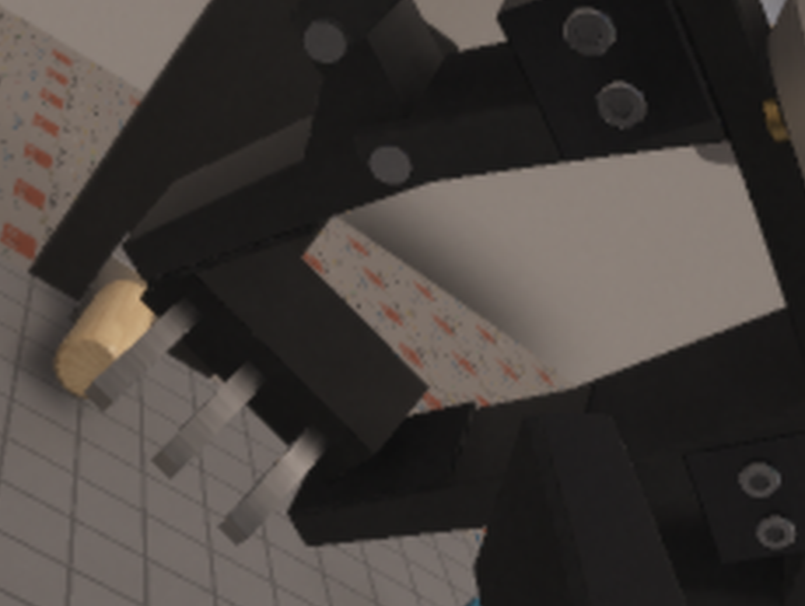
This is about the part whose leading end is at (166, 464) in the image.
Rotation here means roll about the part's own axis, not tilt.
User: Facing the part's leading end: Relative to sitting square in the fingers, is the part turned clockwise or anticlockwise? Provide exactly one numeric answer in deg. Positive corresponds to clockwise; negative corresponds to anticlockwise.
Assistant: -25
